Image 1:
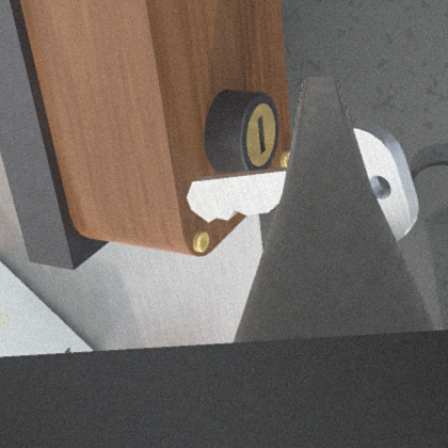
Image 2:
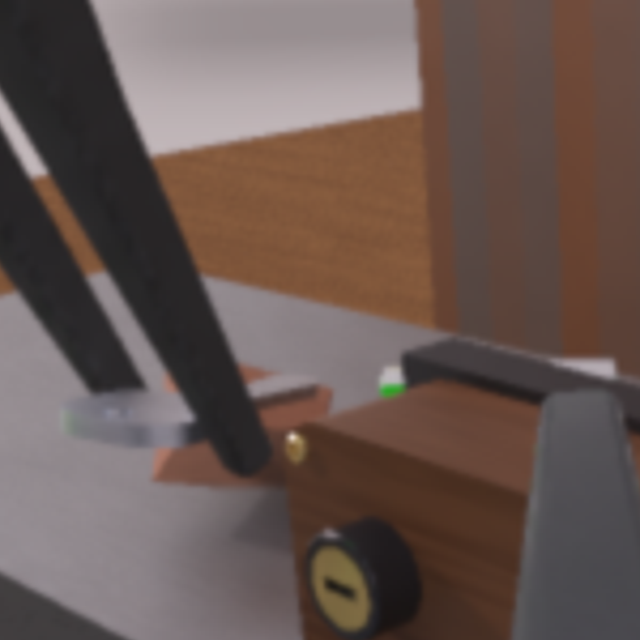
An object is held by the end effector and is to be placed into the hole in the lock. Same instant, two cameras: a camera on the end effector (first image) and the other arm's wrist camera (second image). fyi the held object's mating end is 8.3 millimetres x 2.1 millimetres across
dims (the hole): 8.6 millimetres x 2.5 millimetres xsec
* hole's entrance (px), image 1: (261, 135)
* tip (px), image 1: (192, 201)
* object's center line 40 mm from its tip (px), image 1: (374, 183)
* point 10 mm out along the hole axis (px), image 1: (301, 139)
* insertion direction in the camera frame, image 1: [-0.93, -0.12, 0.35]
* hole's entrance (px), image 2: (340, 589)
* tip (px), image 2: (307, 383)
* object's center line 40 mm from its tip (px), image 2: (126, 422)
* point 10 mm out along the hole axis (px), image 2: (291, 609)
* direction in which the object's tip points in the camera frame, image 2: [0.44, -0.22, 0.87]
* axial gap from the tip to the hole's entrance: 4 mm
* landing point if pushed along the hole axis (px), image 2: (327, 377)
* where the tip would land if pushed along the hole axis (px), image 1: (174, 198)
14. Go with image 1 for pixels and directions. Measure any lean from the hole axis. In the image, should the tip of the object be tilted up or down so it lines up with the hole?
up
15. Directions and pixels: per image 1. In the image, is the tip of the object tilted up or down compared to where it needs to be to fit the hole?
down
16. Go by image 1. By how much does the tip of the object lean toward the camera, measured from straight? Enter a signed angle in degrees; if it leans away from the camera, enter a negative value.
-16°
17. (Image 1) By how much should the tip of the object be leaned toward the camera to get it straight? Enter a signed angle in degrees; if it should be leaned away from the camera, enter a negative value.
16°
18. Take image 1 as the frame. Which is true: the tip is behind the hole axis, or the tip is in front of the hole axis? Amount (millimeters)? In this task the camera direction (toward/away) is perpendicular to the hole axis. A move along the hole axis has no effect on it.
in front, 33 mm
